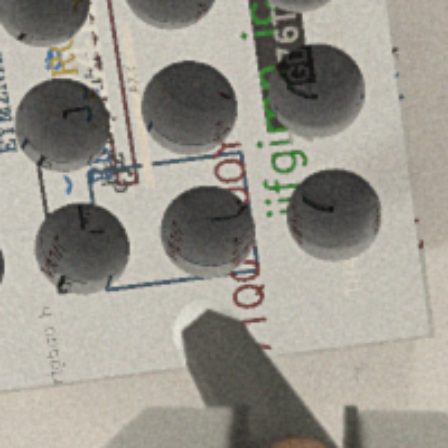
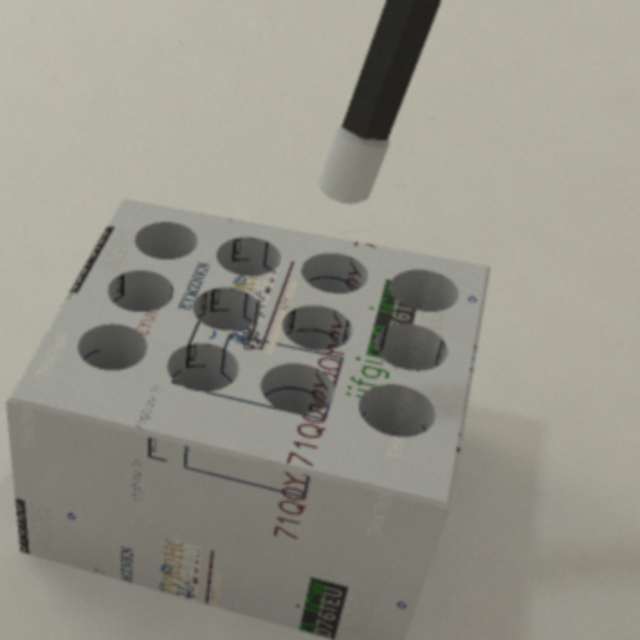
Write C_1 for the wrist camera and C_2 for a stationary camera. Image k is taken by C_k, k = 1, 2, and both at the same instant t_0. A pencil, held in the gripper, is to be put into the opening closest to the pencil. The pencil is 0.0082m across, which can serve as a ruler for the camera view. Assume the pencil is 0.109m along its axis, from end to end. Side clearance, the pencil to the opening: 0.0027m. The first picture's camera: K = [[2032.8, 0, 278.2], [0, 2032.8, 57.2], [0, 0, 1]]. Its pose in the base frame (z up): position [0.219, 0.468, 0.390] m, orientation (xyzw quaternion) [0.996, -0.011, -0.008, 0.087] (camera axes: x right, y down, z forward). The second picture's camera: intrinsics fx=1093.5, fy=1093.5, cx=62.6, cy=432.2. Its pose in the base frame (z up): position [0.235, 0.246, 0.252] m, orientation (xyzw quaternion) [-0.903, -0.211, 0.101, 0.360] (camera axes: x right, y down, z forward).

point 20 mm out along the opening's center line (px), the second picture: x=312, y=304
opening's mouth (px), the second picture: x=297, y=387
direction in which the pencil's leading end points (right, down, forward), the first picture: [-0.11, 0.01, 0.99]
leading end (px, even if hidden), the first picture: x=206, y=331
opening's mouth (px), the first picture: x=207, y=231
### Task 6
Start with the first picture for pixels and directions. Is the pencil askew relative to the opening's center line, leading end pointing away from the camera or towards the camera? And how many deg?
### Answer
away, 11°
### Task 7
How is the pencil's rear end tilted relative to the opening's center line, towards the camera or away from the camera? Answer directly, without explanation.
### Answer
towards
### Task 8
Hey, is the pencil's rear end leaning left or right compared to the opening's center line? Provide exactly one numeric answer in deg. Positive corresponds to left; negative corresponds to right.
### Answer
-5
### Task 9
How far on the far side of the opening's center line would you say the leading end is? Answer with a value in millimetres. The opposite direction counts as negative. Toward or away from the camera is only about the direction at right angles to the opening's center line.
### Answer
0.5
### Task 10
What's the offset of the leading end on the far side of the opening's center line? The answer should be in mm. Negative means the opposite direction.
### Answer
0.5
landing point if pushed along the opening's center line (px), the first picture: x=221, y=237
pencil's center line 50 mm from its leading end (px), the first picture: x=246, y=396
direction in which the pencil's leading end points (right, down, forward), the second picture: [-0.17, 0.75, 0.64]
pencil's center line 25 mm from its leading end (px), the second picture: x=400, y=36
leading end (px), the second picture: x=341, y=194
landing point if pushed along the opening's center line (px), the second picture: x=305, y=394
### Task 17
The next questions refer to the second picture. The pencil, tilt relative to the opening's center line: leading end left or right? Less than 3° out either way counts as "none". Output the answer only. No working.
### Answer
left
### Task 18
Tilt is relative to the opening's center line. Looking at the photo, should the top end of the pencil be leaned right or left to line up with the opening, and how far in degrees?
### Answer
Left, 9°
